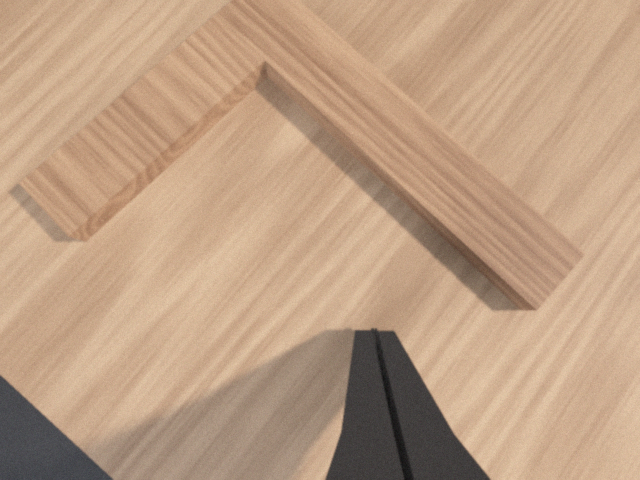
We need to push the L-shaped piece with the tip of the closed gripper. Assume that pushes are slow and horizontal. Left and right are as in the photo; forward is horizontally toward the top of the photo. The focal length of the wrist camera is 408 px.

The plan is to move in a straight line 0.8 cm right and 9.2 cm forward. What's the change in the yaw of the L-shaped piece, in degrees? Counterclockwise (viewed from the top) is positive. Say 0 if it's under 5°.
26
